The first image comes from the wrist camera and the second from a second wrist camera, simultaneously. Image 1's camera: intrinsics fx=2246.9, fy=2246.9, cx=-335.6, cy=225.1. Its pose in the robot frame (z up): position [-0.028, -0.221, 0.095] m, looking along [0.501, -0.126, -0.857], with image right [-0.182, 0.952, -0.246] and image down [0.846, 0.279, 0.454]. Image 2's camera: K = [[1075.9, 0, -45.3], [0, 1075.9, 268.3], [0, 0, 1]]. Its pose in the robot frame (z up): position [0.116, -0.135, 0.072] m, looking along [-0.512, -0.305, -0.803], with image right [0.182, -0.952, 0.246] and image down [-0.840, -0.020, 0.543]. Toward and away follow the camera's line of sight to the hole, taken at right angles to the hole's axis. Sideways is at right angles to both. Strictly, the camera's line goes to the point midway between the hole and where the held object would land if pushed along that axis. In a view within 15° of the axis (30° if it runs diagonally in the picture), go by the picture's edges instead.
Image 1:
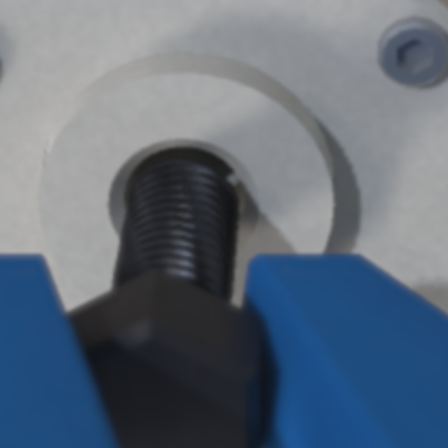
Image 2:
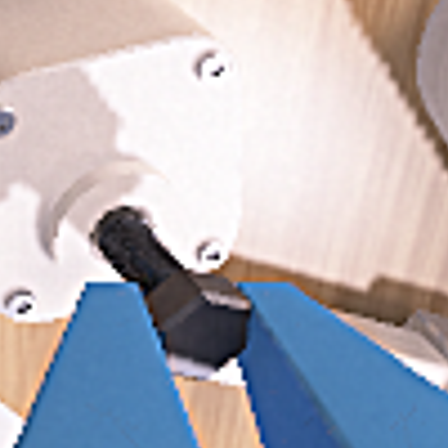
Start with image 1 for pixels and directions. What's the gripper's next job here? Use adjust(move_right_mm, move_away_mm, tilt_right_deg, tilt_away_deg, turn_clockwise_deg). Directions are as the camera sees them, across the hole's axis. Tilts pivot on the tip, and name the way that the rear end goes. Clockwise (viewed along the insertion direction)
adjust(0.0, 0.1, 1, -3, 0)

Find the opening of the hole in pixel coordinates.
[183, 205]

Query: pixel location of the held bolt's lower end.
[183, 206]

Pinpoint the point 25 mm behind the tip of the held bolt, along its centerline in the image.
[156, 403]

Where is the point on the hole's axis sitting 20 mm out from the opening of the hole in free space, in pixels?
[167, 346]

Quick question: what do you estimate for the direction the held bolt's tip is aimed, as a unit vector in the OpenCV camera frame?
[0.26, -0.49, 0.83]

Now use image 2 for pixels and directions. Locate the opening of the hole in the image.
[122, 234]

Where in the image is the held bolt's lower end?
[123, 236]

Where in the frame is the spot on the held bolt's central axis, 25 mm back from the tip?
[198, 330]

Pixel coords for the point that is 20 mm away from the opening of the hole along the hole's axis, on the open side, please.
[178, 313]

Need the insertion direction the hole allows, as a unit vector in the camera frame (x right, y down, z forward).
[-0.25, -0.54, 0.80]

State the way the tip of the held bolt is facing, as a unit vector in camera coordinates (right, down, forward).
[-0.26, -0.50, 0.83]

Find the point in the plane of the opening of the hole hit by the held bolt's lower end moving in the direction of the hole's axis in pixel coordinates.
[122, 235]

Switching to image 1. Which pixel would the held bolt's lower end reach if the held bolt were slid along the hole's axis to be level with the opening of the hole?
[183, 204]
